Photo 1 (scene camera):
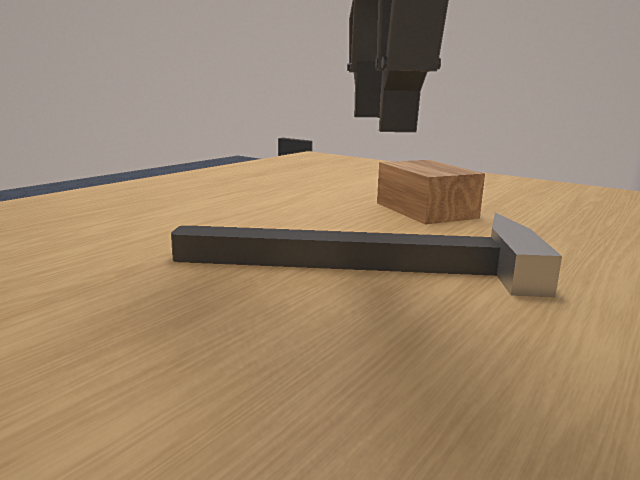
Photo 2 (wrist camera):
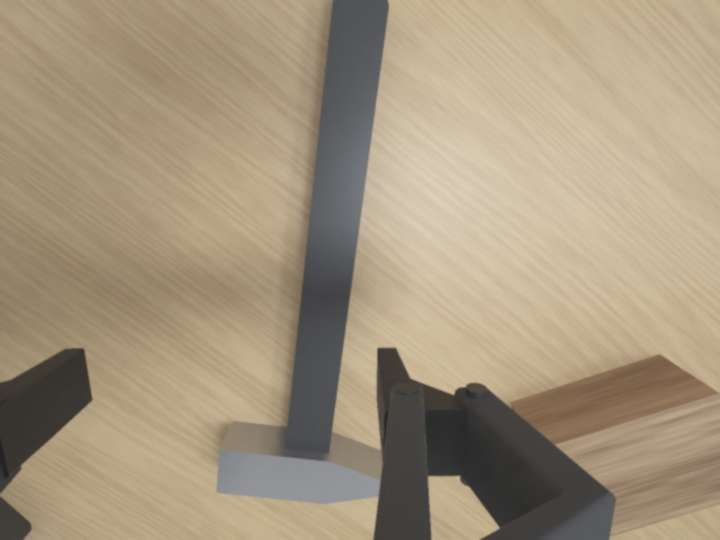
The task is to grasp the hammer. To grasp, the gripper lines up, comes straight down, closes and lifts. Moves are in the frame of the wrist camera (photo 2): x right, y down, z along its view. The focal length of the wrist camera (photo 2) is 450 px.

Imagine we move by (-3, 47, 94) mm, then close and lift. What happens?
It's held firmly, and lifts cleanly.

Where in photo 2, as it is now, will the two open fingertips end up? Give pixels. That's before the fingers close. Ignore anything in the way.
(197, 425) and (363, 424)

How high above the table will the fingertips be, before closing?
7 mm

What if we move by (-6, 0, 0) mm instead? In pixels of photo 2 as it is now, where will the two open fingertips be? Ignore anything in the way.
(66, 375) and (355, 374)

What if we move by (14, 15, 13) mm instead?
(159, 414) and (421, 413)
